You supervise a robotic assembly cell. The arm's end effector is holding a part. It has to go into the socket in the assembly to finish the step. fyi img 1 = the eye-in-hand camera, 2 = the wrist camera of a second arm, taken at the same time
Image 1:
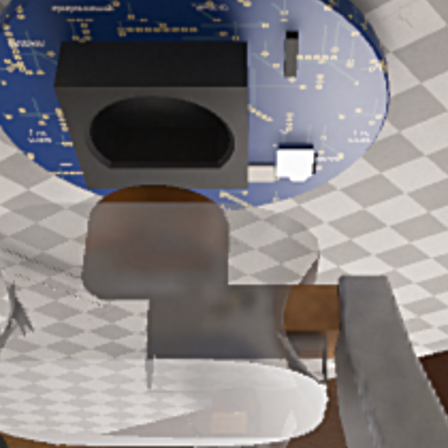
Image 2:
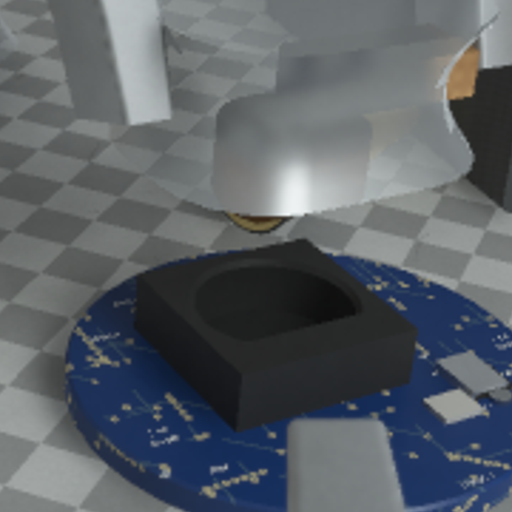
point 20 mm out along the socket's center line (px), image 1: (153, 229)
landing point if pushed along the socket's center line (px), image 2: (275, 293)
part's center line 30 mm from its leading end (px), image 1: (148, 375)
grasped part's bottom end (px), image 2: (286, 195)
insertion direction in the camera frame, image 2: [-0.10, 0.87, 0.47]
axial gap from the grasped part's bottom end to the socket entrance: 19 mm
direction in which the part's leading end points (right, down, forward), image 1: [0.00, -0.85, 0.53]
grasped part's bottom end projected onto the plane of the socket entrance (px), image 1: (165, 136)
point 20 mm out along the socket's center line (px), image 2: (287, 197)
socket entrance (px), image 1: (160, 142)
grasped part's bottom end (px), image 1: (159, 219)
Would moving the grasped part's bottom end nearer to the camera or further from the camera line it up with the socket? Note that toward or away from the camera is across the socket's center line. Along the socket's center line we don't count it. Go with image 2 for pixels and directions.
nearer
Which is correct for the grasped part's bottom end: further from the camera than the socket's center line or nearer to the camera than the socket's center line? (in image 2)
further
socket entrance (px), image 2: (276, 300)
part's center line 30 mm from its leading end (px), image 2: (305, 27)
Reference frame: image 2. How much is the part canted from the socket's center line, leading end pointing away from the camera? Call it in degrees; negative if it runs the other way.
0.0
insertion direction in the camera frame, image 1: [0.00, -0.85, 0.53]
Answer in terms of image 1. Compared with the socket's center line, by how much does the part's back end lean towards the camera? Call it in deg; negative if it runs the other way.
0.0
